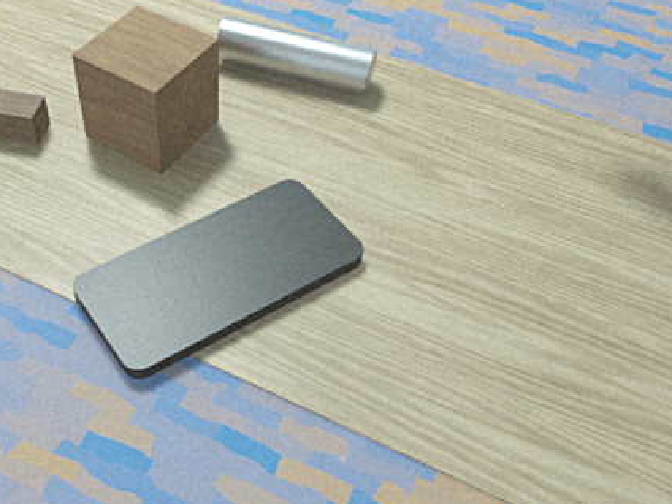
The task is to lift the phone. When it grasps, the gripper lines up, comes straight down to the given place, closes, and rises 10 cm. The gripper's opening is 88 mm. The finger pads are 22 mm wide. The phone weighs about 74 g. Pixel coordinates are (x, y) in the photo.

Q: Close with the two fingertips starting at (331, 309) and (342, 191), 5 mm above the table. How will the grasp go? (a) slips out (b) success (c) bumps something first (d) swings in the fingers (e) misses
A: a
